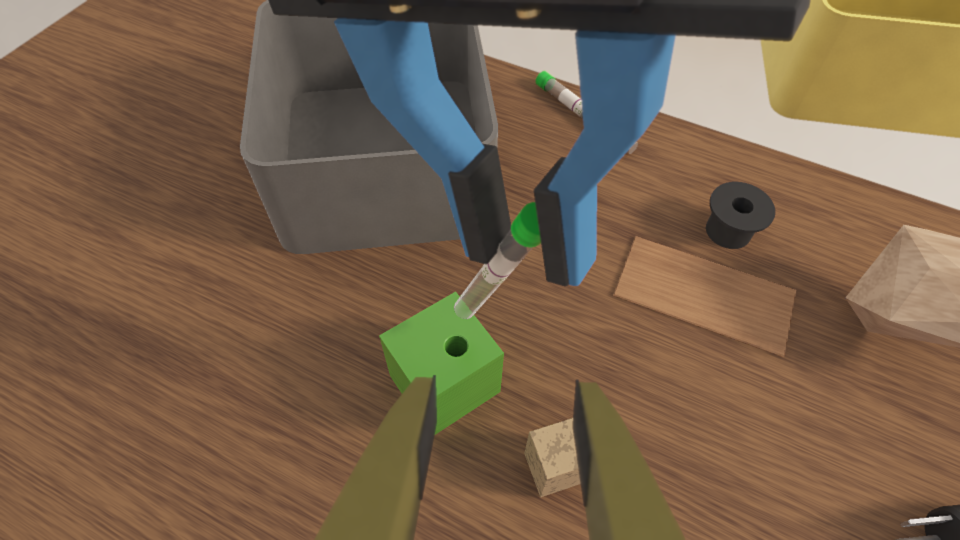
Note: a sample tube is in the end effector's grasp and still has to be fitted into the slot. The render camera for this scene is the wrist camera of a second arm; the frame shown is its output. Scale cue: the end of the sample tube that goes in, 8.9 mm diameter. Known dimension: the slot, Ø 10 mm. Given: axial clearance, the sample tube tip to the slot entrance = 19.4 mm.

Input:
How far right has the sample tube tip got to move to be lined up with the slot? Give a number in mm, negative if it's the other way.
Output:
-3.9
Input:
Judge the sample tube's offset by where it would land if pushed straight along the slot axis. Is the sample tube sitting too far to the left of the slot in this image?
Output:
No
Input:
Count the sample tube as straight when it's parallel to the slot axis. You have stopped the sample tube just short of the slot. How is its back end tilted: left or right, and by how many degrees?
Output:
Right, 15°
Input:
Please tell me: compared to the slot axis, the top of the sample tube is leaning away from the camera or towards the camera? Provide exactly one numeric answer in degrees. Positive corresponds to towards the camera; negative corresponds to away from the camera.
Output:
12
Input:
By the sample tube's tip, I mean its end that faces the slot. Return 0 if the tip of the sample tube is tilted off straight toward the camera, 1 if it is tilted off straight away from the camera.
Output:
1
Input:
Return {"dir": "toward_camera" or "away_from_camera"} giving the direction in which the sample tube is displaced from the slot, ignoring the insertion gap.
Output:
{"dir": "away_from_camera"}
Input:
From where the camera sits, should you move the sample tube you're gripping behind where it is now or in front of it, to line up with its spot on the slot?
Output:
In front
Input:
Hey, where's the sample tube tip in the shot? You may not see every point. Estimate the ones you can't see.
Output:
(464, 309)
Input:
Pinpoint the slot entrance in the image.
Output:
(456, 345)
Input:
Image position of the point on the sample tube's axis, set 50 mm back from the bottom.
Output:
(500, 264)
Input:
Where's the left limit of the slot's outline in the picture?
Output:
(444, 346)
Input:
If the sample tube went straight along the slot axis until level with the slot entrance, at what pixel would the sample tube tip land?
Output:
(464, 331)
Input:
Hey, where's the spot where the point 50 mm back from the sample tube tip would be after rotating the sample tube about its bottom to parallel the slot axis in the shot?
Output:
(462, 235)
